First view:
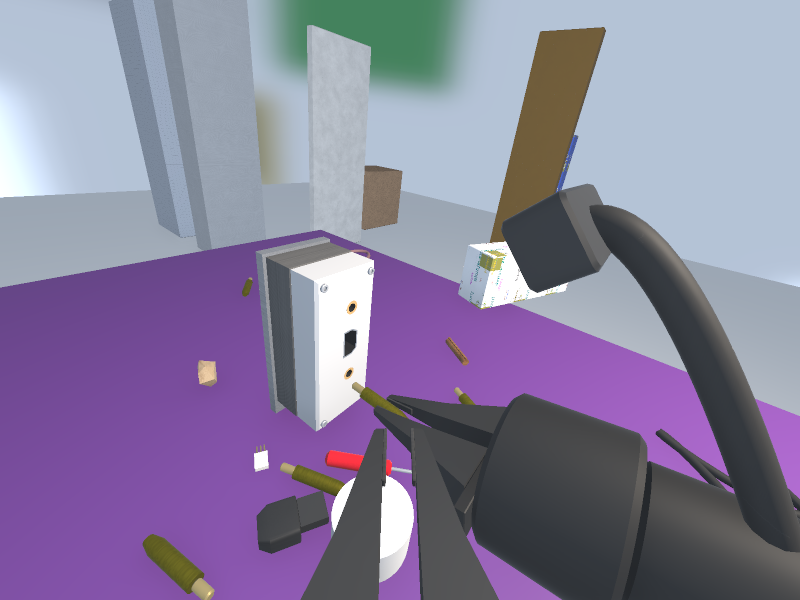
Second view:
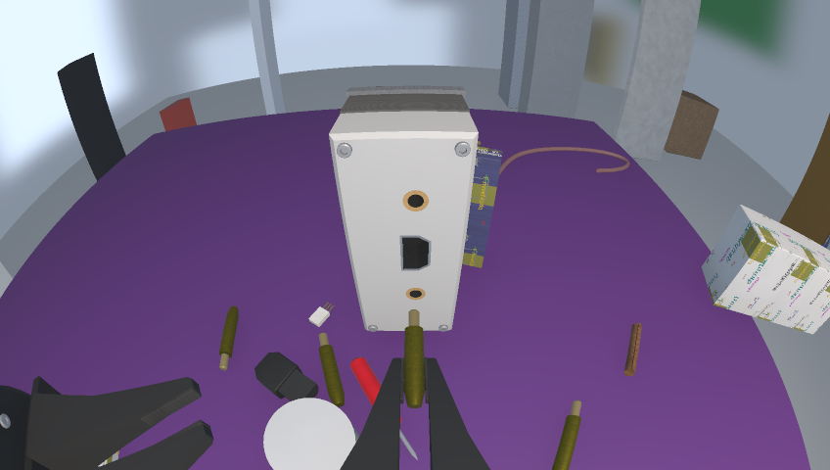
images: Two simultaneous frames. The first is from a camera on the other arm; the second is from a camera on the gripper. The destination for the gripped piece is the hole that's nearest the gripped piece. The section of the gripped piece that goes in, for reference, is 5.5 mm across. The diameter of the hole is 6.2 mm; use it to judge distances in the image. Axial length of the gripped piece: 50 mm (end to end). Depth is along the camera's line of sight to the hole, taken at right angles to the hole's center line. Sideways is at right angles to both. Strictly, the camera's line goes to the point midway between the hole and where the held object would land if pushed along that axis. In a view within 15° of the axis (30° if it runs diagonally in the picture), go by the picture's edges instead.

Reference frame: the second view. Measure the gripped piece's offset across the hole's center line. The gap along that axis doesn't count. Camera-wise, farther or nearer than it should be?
Farther
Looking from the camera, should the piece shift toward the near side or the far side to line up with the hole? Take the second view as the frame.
Near side
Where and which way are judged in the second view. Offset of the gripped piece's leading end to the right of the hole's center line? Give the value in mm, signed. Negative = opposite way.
-0.9
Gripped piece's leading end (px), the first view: [353, 384]
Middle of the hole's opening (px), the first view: [348, 373]
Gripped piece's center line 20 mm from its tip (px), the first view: [373, 399]
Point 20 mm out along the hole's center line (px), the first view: [368, 386]
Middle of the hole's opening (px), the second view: [415, 293]
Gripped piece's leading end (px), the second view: [413, 311]
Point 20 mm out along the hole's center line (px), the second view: [415, 327]
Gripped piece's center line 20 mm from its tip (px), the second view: [414, 346]
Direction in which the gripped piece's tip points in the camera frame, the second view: [-0.01, -0.69, 0.72]
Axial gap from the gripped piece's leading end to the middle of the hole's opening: 6.1 mm
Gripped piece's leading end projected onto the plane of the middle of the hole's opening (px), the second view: [413, 301]
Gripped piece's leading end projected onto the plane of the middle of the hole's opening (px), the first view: [347, 380]
